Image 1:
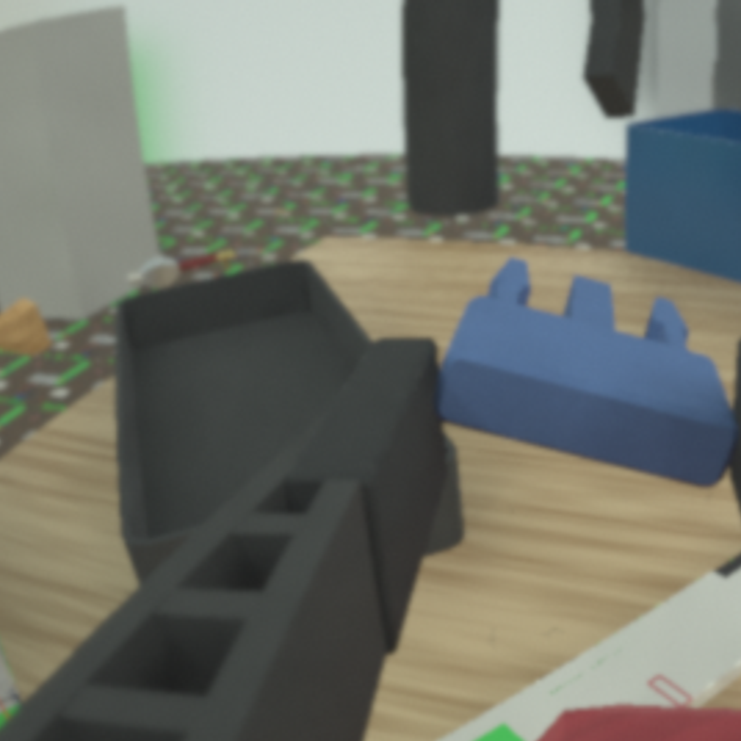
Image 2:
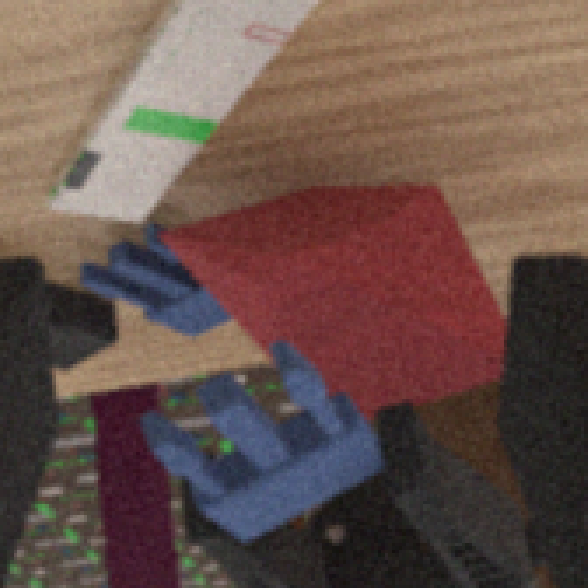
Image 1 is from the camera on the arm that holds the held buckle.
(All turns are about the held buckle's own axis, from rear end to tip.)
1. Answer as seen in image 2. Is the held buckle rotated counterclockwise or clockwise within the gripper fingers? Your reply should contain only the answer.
Counterclockwise

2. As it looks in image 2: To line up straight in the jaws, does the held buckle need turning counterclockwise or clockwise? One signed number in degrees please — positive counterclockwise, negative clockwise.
-16
